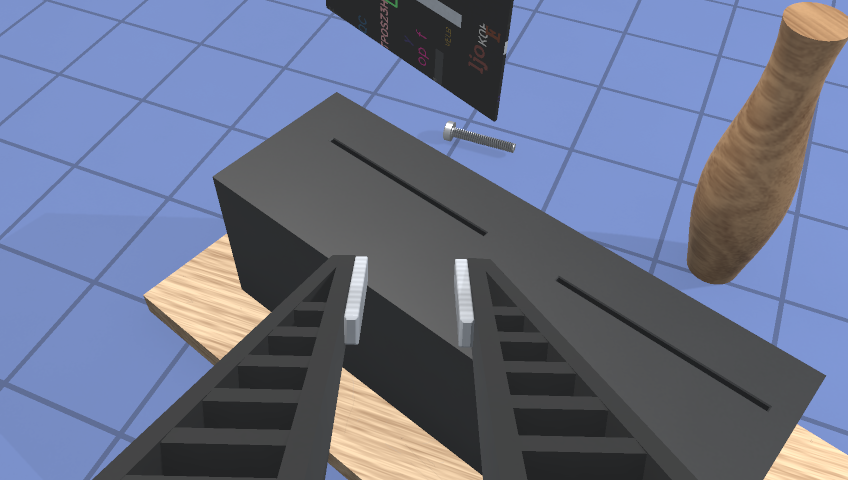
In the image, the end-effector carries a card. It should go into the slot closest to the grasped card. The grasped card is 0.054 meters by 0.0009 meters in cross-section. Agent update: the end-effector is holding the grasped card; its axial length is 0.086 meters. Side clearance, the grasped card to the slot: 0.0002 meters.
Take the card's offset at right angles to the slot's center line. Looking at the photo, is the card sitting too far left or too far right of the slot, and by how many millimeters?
Too far right, 0.9 mm
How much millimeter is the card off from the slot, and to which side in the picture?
0.9 mm to the right
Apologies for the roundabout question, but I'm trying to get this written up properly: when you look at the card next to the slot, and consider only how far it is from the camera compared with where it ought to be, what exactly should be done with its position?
Move it farther from the camera
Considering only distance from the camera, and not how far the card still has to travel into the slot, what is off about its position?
It is too close to the camera
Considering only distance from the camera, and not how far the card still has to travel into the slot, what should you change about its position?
Move it farther from the camera
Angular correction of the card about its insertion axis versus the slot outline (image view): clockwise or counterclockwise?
counterclockwise
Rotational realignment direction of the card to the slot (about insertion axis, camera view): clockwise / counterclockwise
counterclockwise
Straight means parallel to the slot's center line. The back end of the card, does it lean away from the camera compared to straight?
No
